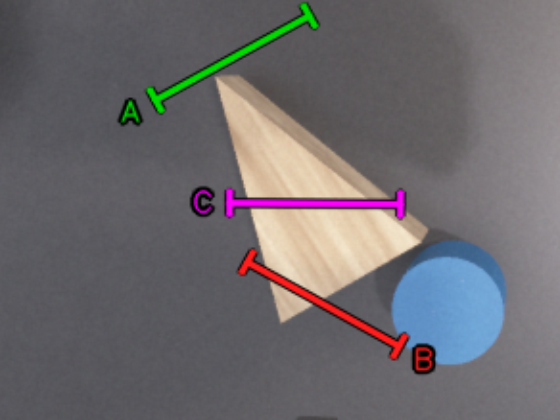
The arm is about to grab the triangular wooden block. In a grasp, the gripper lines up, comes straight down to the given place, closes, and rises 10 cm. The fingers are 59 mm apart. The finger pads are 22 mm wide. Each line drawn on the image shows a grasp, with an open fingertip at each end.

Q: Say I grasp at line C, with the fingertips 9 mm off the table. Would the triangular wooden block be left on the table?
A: Yes.
